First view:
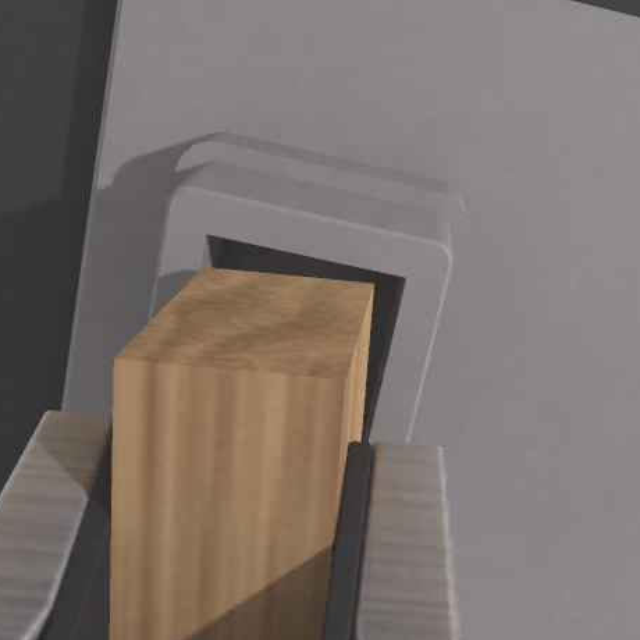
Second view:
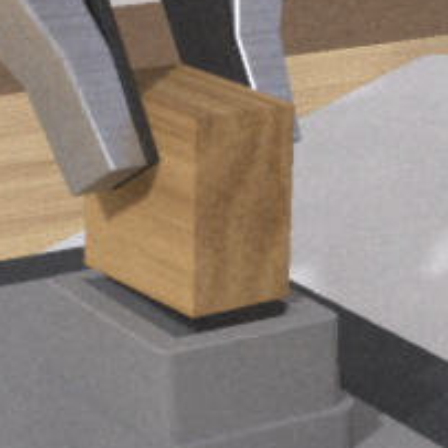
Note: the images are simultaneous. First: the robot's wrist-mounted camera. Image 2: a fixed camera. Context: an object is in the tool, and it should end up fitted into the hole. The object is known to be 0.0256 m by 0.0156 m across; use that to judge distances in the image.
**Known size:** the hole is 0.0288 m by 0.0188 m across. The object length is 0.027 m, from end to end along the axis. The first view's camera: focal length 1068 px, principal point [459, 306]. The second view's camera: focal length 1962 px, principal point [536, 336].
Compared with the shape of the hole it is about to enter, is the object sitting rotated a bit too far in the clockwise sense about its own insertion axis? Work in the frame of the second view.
No
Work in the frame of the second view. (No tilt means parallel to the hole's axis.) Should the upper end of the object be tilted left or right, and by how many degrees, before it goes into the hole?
Left, 3 degrees
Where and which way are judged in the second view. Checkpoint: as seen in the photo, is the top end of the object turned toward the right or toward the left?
right
